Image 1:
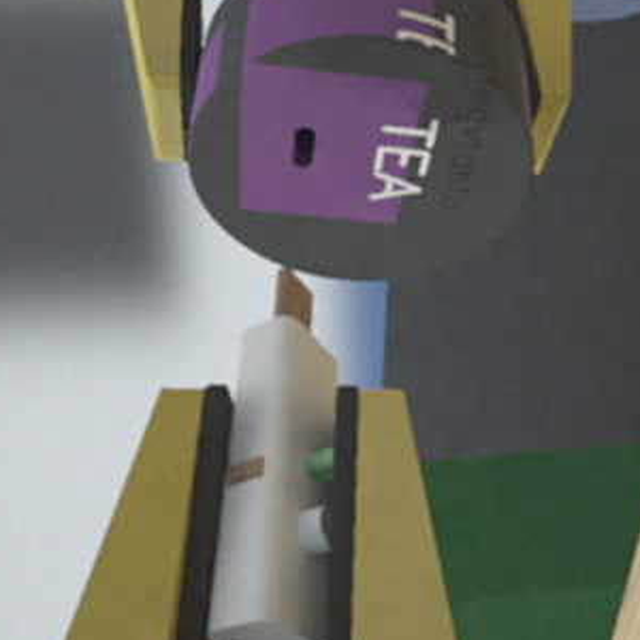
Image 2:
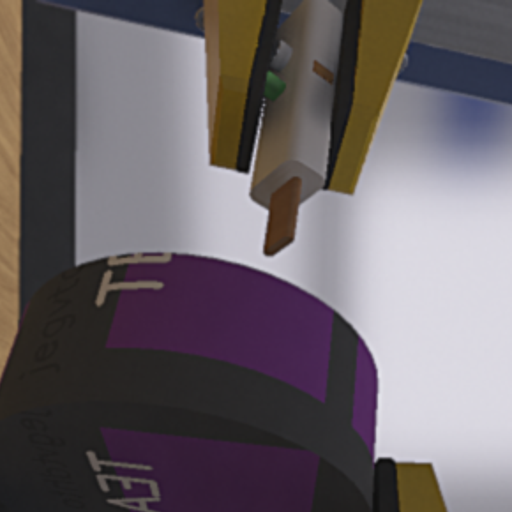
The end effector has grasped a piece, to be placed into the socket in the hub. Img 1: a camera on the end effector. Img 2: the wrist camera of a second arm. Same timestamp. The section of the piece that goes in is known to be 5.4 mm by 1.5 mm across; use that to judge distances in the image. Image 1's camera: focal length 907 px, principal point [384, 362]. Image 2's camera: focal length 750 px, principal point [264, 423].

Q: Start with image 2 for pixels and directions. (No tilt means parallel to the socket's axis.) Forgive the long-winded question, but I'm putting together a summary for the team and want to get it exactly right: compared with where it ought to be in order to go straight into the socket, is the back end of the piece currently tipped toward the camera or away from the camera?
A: Toward
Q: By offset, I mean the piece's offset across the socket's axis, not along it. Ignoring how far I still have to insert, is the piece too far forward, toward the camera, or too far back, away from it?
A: It's too far back.
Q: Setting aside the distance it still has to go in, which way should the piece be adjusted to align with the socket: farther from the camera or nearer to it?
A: Nearer
